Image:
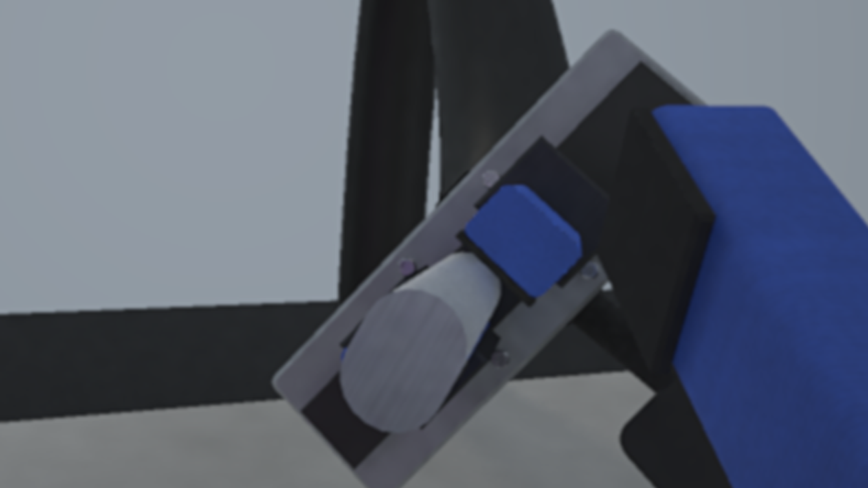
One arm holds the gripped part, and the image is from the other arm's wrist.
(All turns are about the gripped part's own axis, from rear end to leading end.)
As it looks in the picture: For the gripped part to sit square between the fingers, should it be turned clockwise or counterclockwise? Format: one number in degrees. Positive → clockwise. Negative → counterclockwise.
13.6
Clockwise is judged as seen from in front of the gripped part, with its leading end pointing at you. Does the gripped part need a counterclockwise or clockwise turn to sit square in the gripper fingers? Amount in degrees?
Clockwise, 13.6°
